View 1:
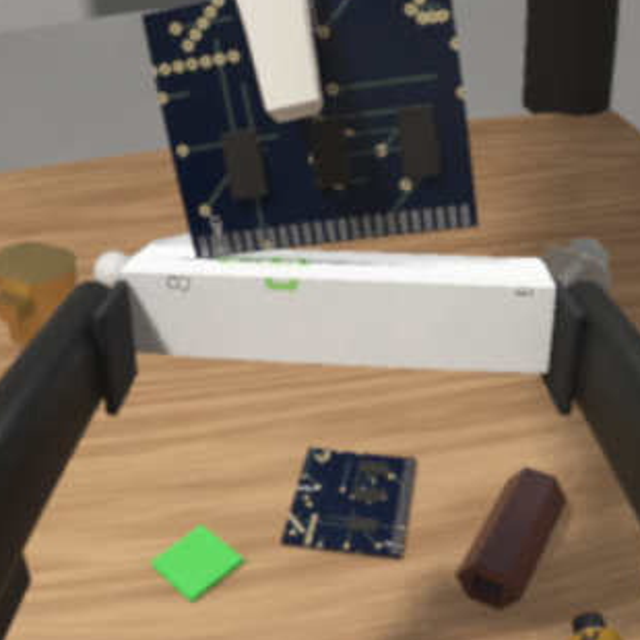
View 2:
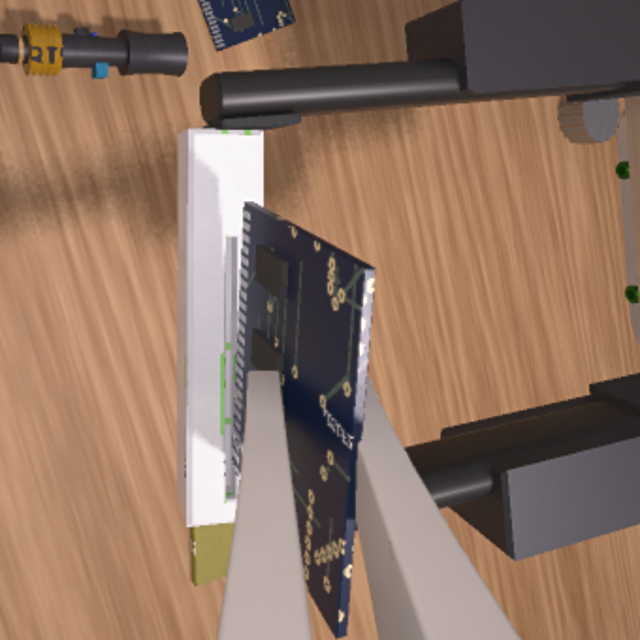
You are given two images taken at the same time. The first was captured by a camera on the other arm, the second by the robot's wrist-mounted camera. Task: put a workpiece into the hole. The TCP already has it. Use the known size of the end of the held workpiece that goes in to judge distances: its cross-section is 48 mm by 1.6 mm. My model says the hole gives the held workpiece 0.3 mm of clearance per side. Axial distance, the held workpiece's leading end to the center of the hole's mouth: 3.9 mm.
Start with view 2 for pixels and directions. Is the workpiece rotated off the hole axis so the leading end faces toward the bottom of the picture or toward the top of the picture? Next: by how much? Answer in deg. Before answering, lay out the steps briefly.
Leading end at (241, 333)
30 mm back along its center line: (312, 413)
If it were straight, that would be at (288, 382)
The difference has a component of 33.8 px toward the bottom of the picture
At about 7.34 px/mm, that's 33.8 / 7.34 = 4.6 mm
Its tail end leans asin(4.6 / 30) = 9° that way, so its leading end points toward the top of the picture
Answer: up, 9 deg
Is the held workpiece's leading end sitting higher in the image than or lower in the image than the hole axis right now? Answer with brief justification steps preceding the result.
Leading end at (241, 333), hole at (231, 368)
Gap along the axis ≈ 3.9 mm
Pushed straight in, it lands at (236, 329)
Its miss has a component of 39.3 px toward the top of the picture
Scale that way ≈ 5.45 px/mm
Offset = 39.3 / 5.45 = 7.2 mm
Answer: higher
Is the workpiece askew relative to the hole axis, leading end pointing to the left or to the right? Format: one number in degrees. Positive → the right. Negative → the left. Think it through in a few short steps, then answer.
Leading end at (241, 333)
30 mm back along its center line: (312, 413)
If it were straight, that would be at (288, 382)
The difference has a component of 24.8 px to the right
At about 7.08 px/mm, that's 24.8 / 7.08 = 3.5 mm
Its tail end leans asin(3.5 / 30) = 7° that way, so its leading end points to the left
Answer: -7
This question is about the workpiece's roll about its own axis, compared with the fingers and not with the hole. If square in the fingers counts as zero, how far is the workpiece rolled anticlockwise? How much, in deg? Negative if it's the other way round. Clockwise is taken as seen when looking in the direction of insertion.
-3
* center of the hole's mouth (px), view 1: (292, 261)
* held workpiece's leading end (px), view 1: (333, 241)
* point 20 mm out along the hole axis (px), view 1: (291, 143)
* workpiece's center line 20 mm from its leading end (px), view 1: (313, 124)
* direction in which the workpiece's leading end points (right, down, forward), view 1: [0.16, 0.91, 0.39]
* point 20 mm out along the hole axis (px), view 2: (257, 403)
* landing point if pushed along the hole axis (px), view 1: (333, 264)
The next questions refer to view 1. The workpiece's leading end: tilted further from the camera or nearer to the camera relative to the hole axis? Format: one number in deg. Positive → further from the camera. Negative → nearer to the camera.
6
